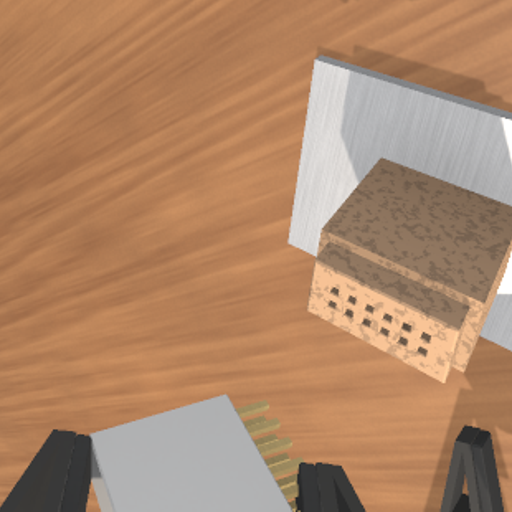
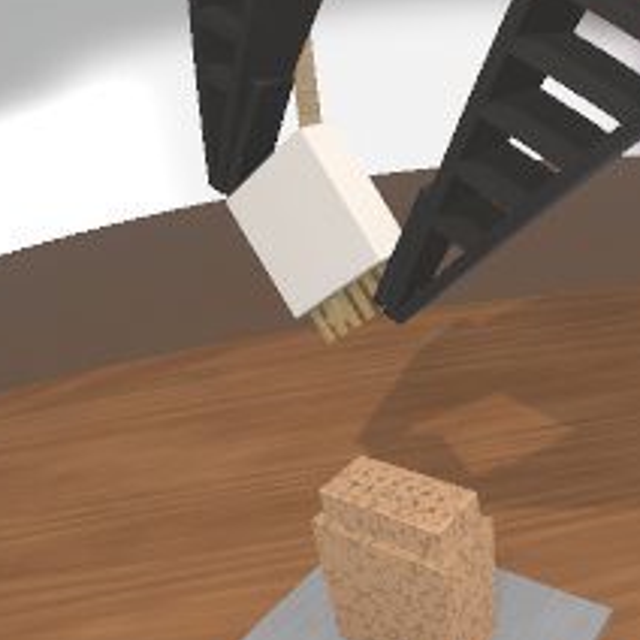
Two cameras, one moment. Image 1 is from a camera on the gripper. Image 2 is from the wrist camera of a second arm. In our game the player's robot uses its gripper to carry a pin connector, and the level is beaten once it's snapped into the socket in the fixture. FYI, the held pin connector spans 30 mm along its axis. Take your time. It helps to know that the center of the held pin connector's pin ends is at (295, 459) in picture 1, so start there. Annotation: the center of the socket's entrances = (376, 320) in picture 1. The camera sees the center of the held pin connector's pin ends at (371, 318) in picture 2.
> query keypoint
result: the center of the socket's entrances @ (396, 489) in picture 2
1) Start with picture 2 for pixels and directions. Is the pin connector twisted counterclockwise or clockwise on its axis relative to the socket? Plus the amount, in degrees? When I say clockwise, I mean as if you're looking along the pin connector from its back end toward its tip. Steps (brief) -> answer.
Across its tip, its midline runs from (336, 338) to (410, 295)
Matched to the socket, that would run from (337, 338) to (409, 295)
So it's rolled about 2° counterclockwise
Final answer: Counterclockwise, 2°
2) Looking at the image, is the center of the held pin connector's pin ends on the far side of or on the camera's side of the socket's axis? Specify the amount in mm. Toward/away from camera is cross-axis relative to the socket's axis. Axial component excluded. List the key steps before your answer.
Picture 2: tip at (371, 318), socket at (396, 489)
Picture 1: tip at (295, 459), socket at (376, 320)
Let g be the gap along the axis, d the offset away from picture 2's camera, and s the offset to the right in picture 2
s ≈ -0.4 mm
In picture 2 it looks 27.7 mm out along the axis: 0.8 g + 0.6 d = 27.7
In picture 1 it looks 24.8 mm out along the axis: 0.69 g - 0.44 d - 0.57 s = 24.8
Solving: g = 35.2 mm, d = -0.7 mm
Final answer: Camera's side, 0.7 mm
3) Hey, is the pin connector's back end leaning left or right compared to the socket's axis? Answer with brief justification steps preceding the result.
Tip at (371, 318)
30 mm back along its center line: (277, 162)
If it were straight, that would be at (348, 132)
The difference has a component of 78.7 px left
At about 6.61 px/mm, that's 78.7 / 6.61 = 11.9 mm
Its back end leans asin(11.9 / 30) = 23° that way, so its tip points right
Final answer: Left
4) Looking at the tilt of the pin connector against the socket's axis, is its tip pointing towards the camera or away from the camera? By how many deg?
Towards, 22°
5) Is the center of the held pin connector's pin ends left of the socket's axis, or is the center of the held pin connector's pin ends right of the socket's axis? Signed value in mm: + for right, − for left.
-0.4
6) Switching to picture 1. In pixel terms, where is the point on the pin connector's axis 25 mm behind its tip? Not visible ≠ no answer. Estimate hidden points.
(144, 510)
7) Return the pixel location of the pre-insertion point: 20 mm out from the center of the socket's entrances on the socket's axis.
(334, 390)
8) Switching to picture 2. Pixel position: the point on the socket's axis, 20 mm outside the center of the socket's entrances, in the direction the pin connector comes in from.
(383, 396)
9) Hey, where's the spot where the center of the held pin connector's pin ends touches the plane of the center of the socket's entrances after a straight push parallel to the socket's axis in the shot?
(394, 492)
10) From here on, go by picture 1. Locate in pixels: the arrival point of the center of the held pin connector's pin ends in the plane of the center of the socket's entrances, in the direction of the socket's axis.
(376, 323)
